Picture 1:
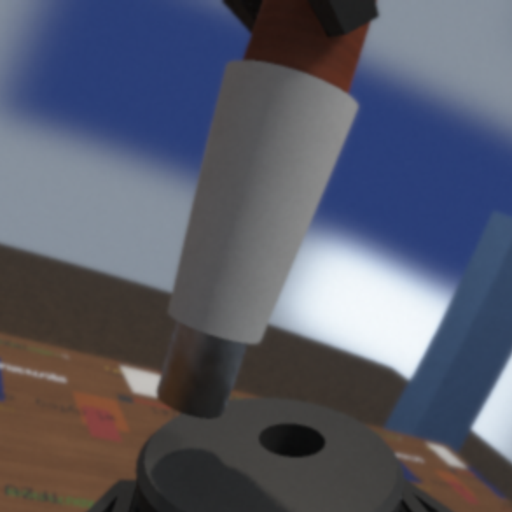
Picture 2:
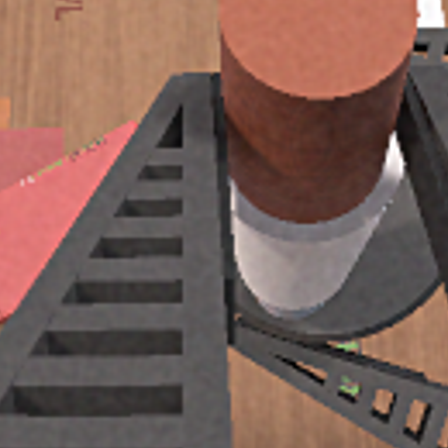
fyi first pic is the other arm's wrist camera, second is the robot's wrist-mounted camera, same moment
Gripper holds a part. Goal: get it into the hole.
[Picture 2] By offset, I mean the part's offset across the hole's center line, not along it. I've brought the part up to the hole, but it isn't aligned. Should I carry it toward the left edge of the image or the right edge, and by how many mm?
The right edge, 3.0 mm
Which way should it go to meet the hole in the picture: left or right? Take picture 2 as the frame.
Right
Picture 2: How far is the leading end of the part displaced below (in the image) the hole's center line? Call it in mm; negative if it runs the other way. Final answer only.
19.2
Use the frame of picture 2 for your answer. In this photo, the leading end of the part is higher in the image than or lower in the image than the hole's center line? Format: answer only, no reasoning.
lower
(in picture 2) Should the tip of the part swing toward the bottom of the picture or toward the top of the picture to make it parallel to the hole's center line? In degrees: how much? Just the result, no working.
up, 18.7°
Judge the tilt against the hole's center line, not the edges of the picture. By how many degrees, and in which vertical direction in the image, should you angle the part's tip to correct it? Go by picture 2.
18.7° up
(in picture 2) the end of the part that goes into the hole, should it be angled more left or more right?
left
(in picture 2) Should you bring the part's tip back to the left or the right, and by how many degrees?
The left, 1.7°
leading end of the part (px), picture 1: (189, 403)
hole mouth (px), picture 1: (292, 439)
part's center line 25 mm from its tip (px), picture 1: (233, 267)
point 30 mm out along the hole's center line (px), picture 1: (302, 284)
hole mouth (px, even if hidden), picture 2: (305, 161)
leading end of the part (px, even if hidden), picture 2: (291, 281)
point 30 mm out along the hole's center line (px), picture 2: (321, 152)
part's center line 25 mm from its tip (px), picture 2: (296, 233)
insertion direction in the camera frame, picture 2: [0.03, 0.19, 0.98]
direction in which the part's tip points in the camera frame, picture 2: [0.06, 0.50, 0.87]
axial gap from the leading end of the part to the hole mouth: 9.2 mm
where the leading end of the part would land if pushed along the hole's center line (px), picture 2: (287, 277)
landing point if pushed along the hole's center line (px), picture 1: (190, 448)
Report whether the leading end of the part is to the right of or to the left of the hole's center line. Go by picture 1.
left
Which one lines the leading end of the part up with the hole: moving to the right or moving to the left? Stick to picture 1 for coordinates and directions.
right
